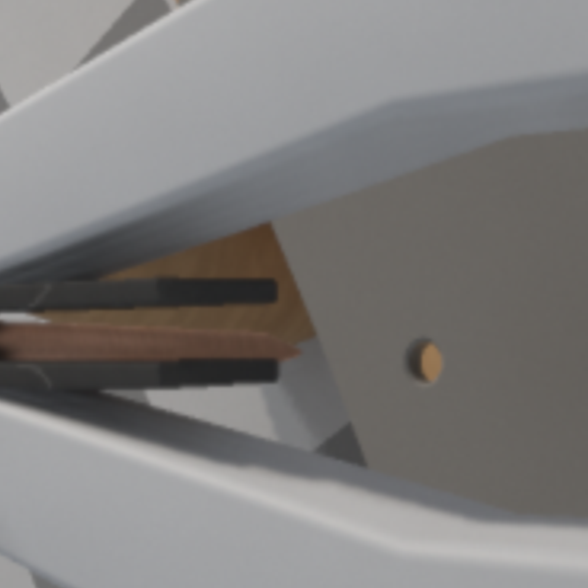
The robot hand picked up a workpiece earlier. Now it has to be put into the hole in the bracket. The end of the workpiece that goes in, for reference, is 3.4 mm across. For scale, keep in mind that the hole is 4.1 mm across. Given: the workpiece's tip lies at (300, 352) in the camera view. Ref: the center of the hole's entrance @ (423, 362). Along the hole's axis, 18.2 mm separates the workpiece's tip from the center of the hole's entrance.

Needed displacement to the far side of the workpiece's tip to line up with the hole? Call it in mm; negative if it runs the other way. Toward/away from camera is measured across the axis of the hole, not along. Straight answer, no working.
-3

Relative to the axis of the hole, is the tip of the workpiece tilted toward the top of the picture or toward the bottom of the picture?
Down

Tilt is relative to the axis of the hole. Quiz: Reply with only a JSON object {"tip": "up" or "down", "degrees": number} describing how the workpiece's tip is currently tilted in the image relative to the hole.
{"tip": "down", "degrees": 2}

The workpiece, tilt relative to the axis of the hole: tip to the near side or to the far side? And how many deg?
Near side, 10°

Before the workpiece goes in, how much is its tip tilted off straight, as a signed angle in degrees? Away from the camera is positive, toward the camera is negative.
-10°
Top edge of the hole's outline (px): (422, 341)
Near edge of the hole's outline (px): (439, 362)
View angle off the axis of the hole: 33°
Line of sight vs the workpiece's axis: 47°
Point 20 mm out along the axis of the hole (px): (310, 365)
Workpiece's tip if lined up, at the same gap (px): (321, 364)
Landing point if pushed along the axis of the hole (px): (403, 350)
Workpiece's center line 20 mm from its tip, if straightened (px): (166, 353)
